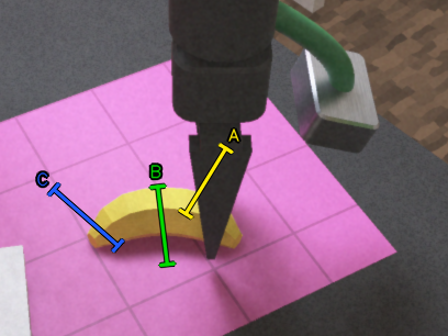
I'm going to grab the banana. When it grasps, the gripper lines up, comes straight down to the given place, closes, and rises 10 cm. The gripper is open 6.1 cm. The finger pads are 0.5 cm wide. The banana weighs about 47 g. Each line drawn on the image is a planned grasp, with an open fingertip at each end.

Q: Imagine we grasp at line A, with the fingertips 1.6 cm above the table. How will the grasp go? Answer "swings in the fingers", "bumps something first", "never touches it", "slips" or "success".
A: bumps something first
